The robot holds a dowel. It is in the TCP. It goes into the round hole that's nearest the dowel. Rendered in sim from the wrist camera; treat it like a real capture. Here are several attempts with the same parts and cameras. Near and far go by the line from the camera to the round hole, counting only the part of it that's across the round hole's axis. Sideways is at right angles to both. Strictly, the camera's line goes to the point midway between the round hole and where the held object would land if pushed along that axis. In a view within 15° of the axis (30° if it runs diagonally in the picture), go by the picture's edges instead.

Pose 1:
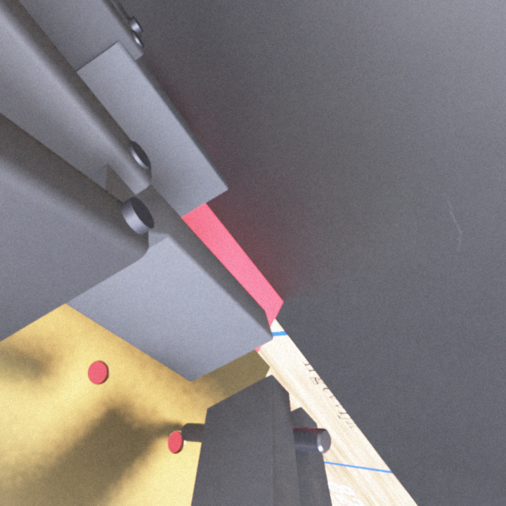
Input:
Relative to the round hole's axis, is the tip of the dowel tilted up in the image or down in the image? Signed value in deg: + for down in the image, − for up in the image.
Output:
0
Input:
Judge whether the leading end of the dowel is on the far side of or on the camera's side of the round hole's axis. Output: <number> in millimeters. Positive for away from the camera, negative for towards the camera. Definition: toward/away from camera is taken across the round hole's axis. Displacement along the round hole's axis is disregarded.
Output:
1.8
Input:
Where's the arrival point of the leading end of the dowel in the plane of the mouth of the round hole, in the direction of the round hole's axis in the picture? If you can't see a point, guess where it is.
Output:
(182, 431)
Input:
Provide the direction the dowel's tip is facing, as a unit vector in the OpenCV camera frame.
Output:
[-0.72, 0.24, 0.66]

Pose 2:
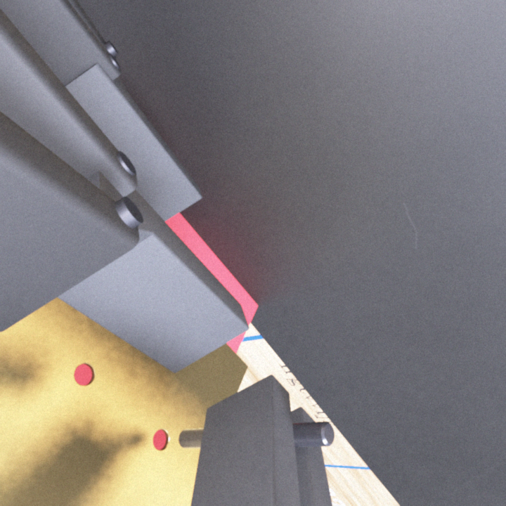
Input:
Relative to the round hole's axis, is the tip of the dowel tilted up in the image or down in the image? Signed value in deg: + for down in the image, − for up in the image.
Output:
0
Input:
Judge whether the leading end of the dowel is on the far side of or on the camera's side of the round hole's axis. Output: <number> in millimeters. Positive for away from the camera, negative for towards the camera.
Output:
0.0
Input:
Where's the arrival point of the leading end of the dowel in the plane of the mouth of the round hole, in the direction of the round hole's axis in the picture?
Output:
(161, 439)
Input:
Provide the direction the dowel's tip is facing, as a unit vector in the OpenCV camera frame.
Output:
[-0.74, 0.29, 0.60]

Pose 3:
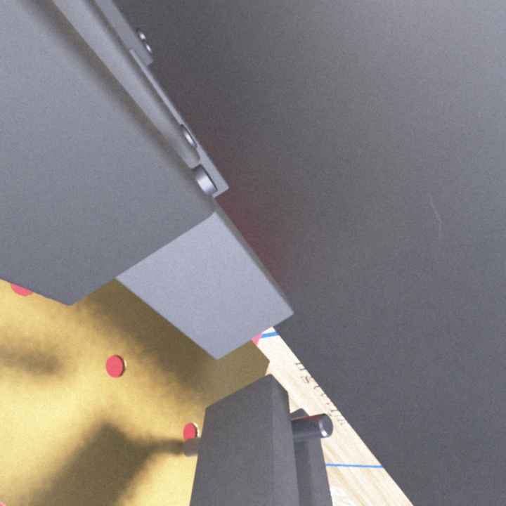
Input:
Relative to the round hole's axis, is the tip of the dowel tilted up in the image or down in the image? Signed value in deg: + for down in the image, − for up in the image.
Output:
4
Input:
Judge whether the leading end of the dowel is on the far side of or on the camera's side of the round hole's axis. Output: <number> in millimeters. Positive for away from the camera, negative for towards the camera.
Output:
-3.0
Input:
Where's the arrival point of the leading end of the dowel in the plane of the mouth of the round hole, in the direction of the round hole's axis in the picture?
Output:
(184, 448)
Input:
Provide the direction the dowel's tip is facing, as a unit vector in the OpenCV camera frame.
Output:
[-0.71, 0.38, 0.59]

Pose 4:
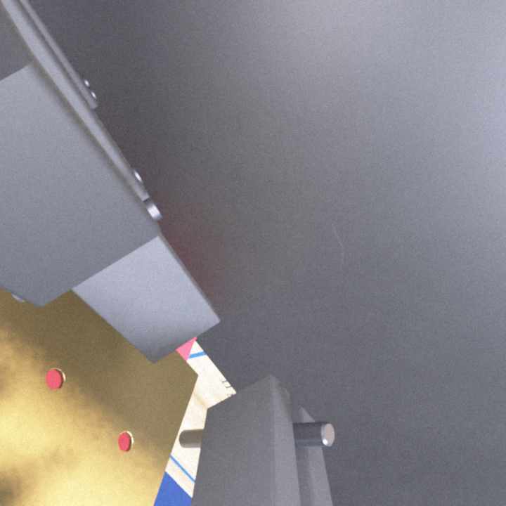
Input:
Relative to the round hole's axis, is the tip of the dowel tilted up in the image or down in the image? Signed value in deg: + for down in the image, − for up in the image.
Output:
-5
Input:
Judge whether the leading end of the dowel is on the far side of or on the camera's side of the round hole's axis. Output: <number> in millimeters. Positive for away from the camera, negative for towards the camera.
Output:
-2.7
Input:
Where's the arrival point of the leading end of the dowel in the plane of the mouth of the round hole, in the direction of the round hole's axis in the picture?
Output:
(120, 451)
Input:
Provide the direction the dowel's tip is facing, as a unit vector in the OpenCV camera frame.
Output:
[-0.74, 0.29, 0.60]

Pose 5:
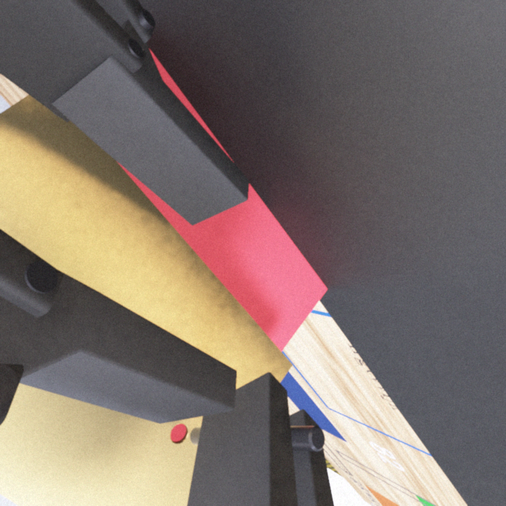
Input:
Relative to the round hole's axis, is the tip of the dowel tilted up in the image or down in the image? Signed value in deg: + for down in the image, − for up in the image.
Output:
17
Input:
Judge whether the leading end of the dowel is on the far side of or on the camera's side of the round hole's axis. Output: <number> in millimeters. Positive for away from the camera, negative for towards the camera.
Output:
0.1
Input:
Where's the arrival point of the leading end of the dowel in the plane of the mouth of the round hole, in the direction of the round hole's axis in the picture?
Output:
(185, 426)
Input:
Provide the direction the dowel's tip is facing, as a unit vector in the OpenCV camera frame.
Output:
[-0.63, 0.30, 0.72]

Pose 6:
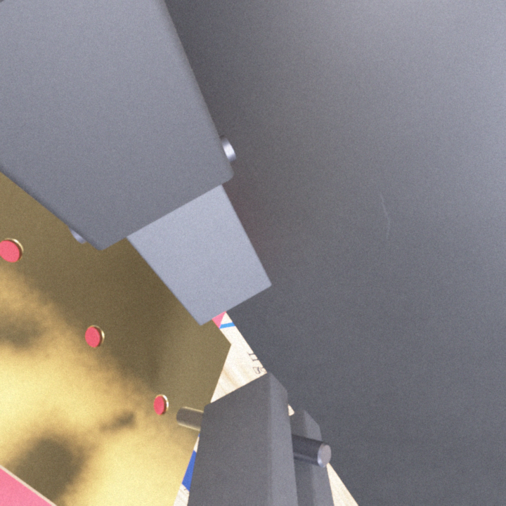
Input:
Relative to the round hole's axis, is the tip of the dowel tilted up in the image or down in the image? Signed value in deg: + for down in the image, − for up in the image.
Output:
-14
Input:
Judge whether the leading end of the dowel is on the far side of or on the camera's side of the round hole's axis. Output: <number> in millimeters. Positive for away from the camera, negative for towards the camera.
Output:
-3.5
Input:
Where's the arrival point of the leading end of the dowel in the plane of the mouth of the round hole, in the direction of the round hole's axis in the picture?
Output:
(154, 419)
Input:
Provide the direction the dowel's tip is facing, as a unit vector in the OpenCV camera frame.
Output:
[-0.75, 0.08, 0.66]

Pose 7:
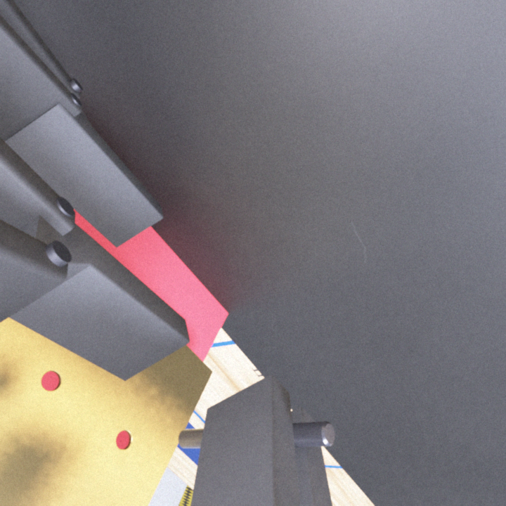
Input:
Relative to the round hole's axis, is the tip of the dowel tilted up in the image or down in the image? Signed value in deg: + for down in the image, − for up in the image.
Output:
0
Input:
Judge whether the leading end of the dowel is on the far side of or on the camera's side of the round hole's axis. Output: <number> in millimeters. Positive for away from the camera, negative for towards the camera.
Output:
-0.1
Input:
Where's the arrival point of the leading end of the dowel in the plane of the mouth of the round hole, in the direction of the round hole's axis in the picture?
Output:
(123, 440)
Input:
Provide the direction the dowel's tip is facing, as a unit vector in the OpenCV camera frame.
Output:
[-0.75, 0.29, 0.60]
